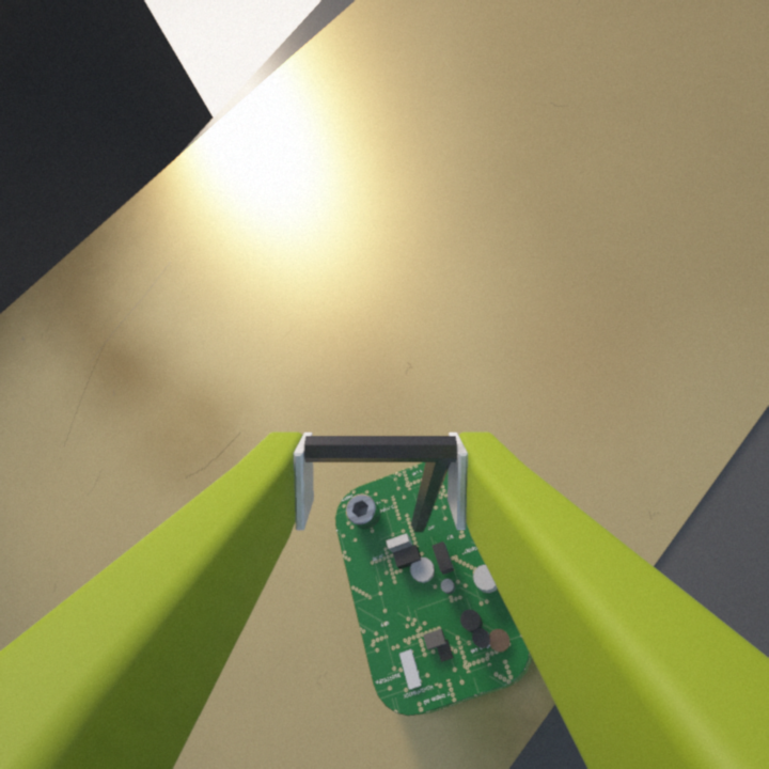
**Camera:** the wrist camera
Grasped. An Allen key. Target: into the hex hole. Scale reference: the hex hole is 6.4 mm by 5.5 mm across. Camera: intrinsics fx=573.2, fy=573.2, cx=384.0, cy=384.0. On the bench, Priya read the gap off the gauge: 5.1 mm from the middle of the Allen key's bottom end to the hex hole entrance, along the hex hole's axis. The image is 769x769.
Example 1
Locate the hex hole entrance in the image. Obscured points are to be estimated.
(360, 508)
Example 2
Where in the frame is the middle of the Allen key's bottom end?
(418, 525)
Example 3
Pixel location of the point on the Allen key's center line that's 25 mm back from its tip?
(424, 508)
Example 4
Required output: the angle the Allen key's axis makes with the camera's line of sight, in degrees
12
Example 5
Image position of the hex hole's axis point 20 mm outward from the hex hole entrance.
(342, 491)
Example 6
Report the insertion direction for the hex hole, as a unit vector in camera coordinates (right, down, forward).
[0.25, 0.47, 0.85]
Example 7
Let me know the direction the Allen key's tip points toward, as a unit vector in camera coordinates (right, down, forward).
[-0.01, 0.42, 0.91]
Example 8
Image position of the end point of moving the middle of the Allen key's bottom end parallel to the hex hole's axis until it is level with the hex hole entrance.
(421, 529)
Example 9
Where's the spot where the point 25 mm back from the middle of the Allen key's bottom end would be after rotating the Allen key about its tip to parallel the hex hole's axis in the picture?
(401, 503)
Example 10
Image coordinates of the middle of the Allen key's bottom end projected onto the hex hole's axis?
(356, 504)
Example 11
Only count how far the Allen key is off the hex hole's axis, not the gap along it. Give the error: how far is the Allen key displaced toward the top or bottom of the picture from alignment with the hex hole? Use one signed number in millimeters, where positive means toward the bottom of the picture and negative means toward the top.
+8.7 mm
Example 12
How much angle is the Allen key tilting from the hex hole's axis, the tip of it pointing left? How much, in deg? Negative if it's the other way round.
15
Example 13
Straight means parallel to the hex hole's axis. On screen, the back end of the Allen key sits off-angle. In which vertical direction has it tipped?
Down
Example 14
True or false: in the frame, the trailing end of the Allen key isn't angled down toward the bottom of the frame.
False
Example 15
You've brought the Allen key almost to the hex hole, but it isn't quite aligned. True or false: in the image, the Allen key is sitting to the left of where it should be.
False
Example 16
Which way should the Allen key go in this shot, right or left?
It should go left.
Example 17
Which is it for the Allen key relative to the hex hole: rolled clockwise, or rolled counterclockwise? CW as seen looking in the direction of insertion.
clockwise
